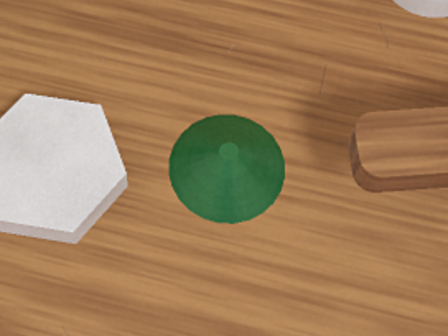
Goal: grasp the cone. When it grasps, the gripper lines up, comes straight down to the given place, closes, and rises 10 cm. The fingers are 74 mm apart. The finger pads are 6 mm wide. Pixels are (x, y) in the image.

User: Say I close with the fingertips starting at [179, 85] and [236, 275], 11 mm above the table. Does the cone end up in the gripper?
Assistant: No.
